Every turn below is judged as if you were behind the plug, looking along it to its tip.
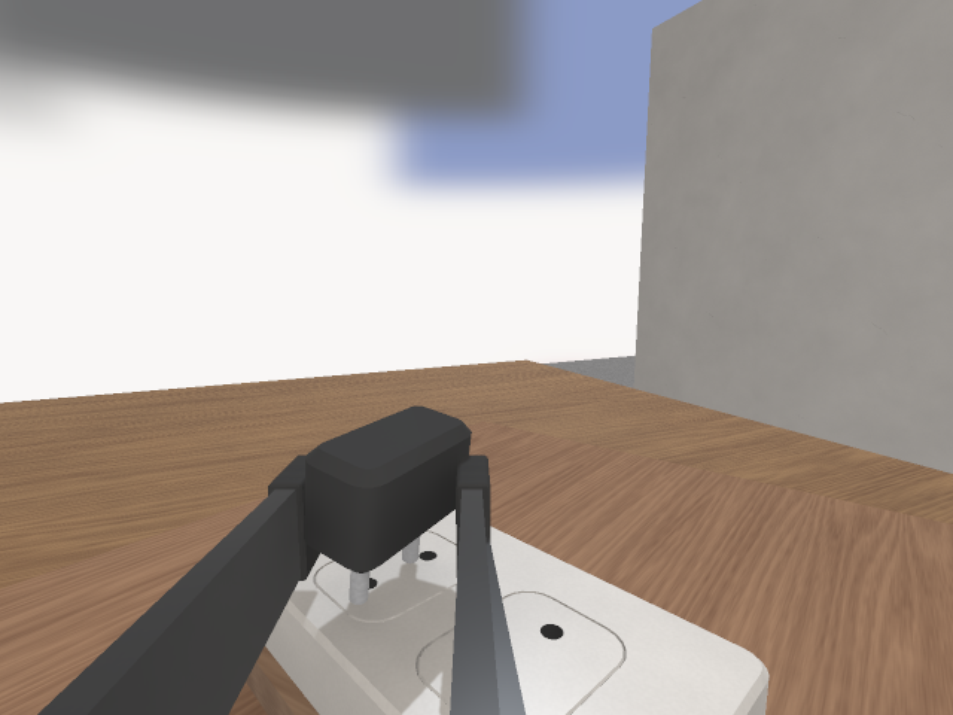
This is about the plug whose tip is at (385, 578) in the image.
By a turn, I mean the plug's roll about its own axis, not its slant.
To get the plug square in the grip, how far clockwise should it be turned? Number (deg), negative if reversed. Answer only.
-32
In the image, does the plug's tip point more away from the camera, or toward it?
Away
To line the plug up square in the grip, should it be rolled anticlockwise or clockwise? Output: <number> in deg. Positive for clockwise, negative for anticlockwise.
-32
